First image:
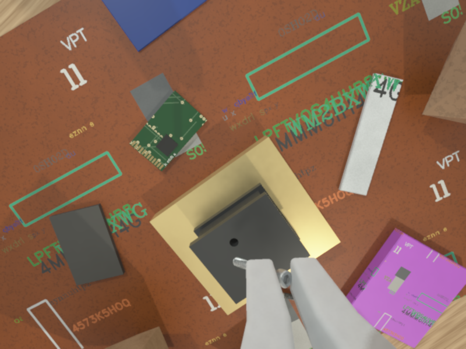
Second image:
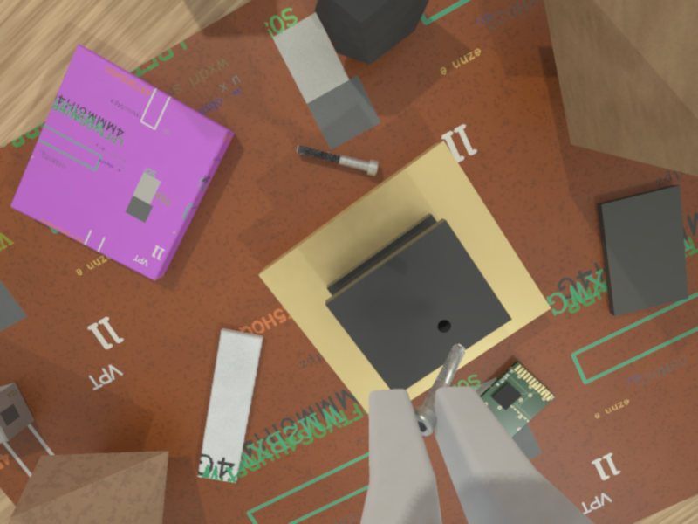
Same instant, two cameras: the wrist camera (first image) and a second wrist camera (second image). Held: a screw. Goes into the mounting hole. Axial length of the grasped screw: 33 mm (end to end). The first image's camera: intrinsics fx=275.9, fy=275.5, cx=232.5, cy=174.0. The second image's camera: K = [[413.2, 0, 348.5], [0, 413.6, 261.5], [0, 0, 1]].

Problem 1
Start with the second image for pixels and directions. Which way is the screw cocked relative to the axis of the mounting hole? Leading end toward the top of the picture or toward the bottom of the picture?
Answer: up
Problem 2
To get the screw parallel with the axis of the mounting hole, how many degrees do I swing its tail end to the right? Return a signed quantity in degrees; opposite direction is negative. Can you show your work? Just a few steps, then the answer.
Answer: Leading end at (459,349)
30 mm back along its center line: (424,417)
If it were straight, that would be at (496,402)
The difference has a component of 64.1 px to the left
At about 4.16 px/mm, that's 64.1 / 4.16 = 15.4 mm
Its tail end leans asin(15.4 / 30) = 31° that way, so its leading end points to the right
Answer: 31
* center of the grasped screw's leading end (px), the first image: (236,261)
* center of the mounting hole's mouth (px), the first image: (234,242)
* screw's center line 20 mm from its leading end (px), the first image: (263,271)
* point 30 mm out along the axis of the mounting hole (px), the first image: (236,273)
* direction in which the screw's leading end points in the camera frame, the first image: [-0.54, 0.07, 0.84]
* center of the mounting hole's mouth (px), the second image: (444,326)
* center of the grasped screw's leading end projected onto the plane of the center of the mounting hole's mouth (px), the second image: (442,326)
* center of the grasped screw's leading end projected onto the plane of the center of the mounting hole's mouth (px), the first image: (234,242)
